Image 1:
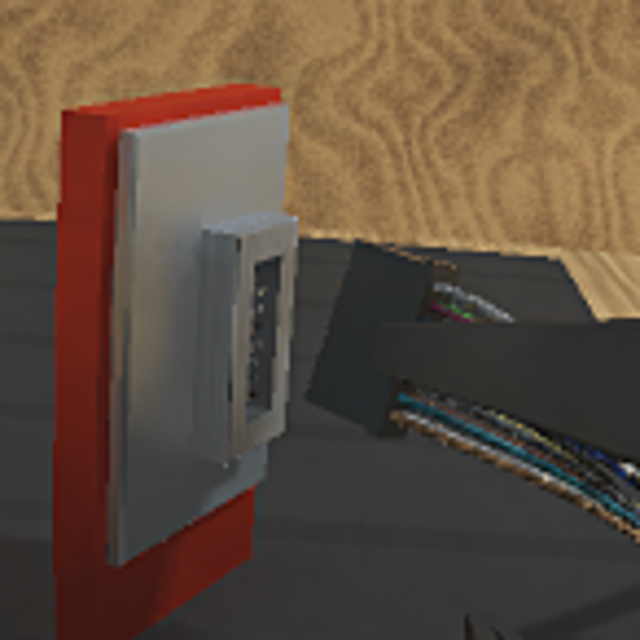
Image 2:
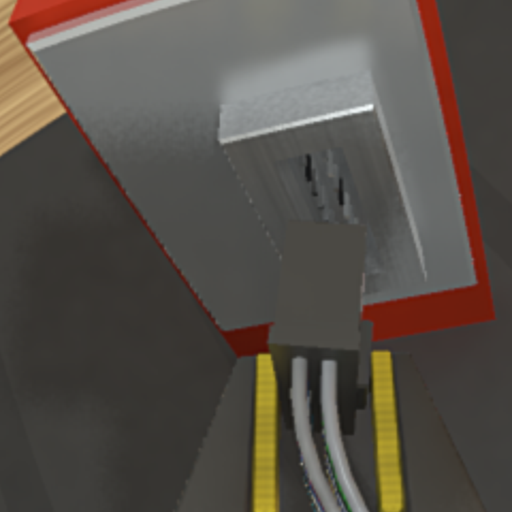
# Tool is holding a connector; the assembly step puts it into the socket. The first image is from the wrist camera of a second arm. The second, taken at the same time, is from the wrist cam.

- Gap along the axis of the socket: 14.2 mm
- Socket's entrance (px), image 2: (334, 221)
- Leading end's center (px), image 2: (329, 279)
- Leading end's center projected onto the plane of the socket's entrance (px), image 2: (324, 193)
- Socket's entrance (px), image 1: (263, 339)
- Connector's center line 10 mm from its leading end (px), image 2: (321, 355)

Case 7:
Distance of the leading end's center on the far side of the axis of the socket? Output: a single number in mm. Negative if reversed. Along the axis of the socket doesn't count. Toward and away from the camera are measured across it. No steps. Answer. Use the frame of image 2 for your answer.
-5.8

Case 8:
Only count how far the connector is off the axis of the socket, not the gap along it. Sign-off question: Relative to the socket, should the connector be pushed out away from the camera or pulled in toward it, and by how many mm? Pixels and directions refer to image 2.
Out away from the camera, 5.8 mm
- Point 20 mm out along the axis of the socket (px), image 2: (342, 344)

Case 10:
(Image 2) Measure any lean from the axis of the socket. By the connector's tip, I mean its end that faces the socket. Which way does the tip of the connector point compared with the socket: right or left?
Right

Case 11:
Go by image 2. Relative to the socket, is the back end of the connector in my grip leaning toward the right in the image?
No
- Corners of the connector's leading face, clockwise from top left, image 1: (355, 237), (383, 243), (331, 401), (302, 399)

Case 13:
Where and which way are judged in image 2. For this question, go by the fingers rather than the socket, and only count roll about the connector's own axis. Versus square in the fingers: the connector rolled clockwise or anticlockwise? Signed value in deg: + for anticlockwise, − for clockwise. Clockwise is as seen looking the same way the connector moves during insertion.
0.4

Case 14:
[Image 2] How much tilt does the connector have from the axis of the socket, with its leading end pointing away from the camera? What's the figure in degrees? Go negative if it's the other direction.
-8.0

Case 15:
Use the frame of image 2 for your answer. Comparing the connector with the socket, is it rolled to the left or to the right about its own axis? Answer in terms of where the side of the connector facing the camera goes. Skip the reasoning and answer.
Right

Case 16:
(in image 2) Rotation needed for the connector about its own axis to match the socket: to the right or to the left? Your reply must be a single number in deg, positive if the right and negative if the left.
-14.4
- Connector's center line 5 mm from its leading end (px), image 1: (367, 331)
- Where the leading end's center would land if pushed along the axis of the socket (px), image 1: (266, 304)
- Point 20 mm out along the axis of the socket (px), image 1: (371, 364)
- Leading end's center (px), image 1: (343, 321)
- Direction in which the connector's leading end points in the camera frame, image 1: [-0.80, -0.38, 0.46]

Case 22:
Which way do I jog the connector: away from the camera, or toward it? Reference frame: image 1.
away

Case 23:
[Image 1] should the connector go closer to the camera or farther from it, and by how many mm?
farther from the camera, 1.7 mm
